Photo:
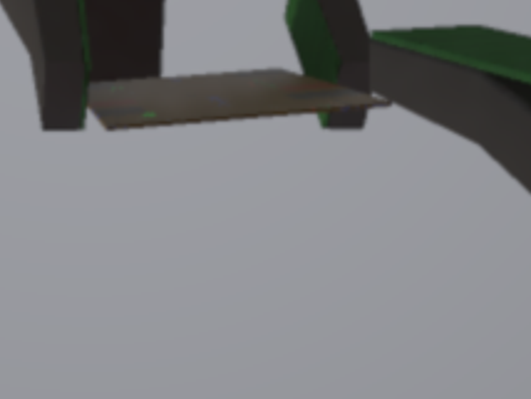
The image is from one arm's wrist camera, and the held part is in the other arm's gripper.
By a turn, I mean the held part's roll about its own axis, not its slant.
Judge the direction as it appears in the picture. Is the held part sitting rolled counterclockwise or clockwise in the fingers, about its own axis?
counterclockwise

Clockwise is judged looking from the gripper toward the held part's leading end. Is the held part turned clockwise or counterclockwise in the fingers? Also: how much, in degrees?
5 degrees clockwise

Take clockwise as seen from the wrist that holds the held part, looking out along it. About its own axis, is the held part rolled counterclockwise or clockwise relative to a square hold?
clockwise
